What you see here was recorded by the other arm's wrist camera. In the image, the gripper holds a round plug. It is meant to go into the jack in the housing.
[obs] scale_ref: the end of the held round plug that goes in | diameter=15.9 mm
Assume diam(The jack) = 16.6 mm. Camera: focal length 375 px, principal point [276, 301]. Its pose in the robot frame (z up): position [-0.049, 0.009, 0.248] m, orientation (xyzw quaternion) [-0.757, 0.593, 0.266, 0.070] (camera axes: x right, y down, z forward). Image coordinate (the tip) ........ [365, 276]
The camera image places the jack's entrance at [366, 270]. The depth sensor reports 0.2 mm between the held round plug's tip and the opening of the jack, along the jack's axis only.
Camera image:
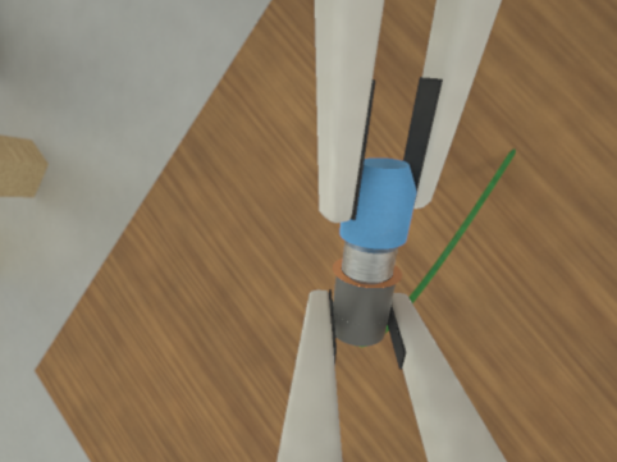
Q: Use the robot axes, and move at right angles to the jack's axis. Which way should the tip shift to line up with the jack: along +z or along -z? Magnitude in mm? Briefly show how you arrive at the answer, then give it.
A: Move right ≈ 0.0 mm, along [0.07, -0.97, -0.25]
Move to the far side ≈ 4.2 mm, along [0.27, 0.26, -0.93]
z: 0.0 × -0.25 + 4.2 × -0.93 = -3.9 mm
Answer: -z, 3.9 mm

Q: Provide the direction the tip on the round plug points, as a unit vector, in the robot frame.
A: [-0.96, 0.00, -0.28]

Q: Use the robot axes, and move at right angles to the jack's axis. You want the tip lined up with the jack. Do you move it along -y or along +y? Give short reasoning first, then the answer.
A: Move right ≈ 0.0 mm, along [0.07, -0.97, -0.25]
Move to the far side ≈ 4.2 mm, along [0.27, 0.26, -0.93]
y: 0.0 × -0.97 + 4.2 × 0.26 = 1.1 mm
Answer: +y

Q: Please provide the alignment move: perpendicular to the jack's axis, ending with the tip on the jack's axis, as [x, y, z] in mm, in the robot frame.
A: [1.1, 1.1, -3.9]

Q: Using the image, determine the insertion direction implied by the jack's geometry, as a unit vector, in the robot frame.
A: [-0.96, 0.00, -0.28]

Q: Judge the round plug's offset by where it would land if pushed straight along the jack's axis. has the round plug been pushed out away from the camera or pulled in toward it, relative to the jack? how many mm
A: pulled in toward the camera, 4.2 mm

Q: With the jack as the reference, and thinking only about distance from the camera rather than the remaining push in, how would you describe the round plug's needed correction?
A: Further from the camera

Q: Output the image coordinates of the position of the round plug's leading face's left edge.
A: [348, 273]

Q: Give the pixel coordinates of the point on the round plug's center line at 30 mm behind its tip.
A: [381, 180]

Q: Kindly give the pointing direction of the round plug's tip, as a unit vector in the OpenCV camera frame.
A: [-0.01, 0.84, 0.54]

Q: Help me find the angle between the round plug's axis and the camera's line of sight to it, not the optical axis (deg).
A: 62 deg

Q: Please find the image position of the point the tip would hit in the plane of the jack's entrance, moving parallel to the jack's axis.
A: [365, 276]

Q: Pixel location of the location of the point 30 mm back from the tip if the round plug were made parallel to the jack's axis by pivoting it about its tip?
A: [381, 180]
